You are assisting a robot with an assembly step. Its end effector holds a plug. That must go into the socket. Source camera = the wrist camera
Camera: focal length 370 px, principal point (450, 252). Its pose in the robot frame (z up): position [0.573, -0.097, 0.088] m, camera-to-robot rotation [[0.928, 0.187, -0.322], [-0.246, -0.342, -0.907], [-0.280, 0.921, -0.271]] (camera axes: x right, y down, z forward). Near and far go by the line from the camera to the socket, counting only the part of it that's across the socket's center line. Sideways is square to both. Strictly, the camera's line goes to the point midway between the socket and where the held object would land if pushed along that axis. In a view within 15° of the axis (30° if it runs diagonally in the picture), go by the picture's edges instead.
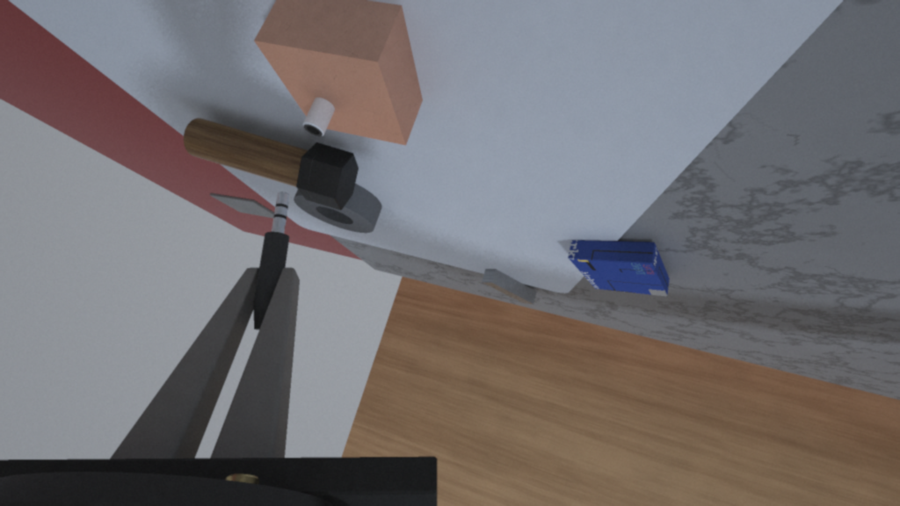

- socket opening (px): (313, 130)
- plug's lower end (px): (283, 193)
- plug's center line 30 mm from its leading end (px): (269, 288)
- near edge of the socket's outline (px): (314, 127)
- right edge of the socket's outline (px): (319, 133)
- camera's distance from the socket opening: 13.6 cm
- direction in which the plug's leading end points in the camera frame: [0.00, -0.95, 0.31]
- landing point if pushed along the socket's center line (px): (312, 130)
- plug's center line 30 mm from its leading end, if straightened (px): (242, 284)
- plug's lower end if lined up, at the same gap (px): (284, 193)
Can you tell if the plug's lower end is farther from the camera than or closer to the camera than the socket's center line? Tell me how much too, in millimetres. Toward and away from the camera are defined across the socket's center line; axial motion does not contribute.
closer, 0.1 mm
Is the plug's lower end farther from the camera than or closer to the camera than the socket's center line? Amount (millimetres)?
closer, 0.1 mm
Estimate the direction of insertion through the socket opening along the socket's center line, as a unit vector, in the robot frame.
[0.00, 0.00, -1.00]
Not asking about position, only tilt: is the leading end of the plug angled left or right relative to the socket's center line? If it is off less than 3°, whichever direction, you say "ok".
left
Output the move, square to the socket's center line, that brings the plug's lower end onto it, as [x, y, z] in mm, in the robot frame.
[0.0, -0.2, 0.0]
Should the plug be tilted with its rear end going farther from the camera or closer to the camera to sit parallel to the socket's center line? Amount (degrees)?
farther, 10°
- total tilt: 16°
